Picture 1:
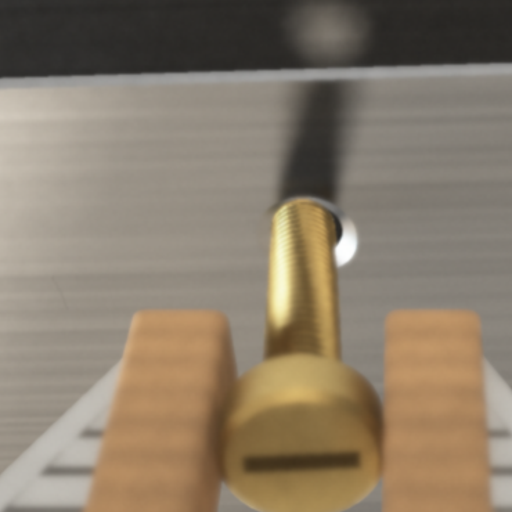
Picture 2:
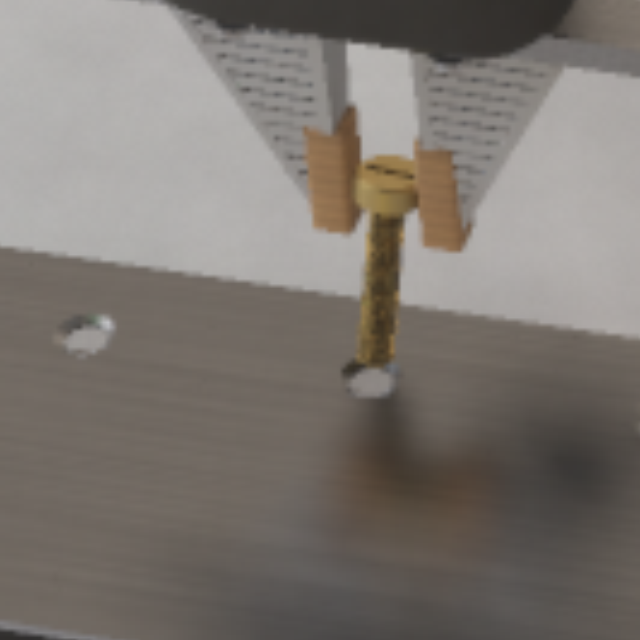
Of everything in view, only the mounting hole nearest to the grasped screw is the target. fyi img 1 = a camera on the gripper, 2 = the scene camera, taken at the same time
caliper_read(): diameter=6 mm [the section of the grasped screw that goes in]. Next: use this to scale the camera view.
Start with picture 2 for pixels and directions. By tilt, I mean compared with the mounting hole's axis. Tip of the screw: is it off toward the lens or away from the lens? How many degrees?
Toward the lens, 9.1°
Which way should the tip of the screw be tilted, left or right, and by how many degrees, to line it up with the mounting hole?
Right, 8.5 degrees
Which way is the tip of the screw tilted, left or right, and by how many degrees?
Left, 8.5 degrees
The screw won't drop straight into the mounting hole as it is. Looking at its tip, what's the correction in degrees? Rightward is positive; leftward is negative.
+8.5°
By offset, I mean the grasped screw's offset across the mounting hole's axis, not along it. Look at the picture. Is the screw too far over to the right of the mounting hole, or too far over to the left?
right
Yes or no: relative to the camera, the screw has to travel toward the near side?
Yes
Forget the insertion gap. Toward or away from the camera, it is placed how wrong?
Too far away from the camera
